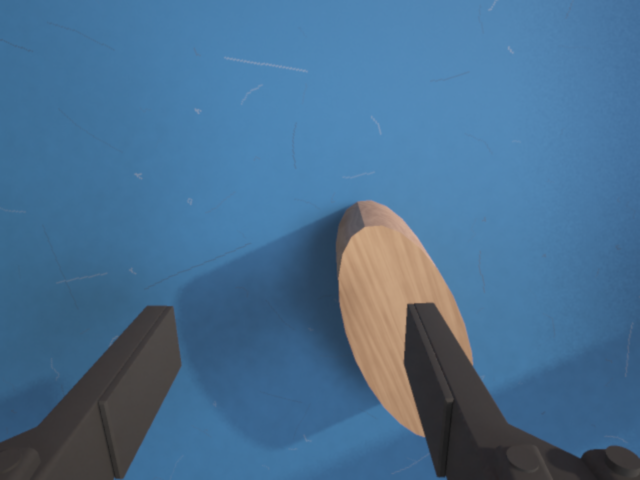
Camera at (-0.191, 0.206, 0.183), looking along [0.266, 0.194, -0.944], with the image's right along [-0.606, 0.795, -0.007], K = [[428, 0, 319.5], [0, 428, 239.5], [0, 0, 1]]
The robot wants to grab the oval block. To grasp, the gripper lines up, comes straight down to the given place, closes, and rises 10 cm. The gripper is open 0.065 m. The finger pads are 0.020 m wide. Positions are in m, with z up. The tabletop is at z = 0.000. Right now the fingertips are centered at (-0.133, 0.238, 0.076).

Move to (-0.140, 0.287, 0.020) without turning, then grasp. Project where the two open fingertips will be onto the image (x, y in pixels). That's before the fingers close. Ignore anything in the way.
(325, 315) and (478, 313)

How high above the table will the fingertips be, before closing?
0.020 m

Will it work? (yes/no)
yes
